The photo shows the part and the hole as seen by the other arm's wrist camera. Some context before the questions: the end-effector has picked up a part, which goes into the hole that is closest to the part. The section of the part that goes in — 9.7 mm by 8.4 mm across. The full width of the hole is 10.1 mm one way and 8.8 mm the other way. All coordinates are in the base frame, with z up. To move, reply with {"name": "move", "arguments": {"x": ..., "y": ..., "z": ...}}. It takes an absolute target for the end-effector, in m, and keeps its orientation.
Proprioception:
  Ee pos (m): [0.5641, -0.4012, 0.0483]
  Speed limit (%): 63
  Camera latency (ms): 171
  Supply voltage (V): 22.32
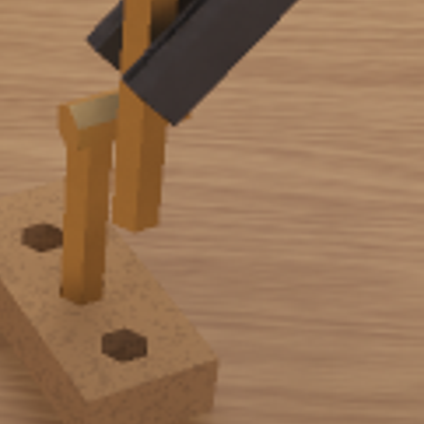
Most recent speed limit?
63%
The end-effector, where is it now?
[0.5641, -0.4012, 0.0483]
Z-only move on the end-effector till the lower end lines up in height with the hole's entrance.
{"name": "move", "arguments": {"x": 0.5641, "y": -0.4012, "z": 0.0166}}
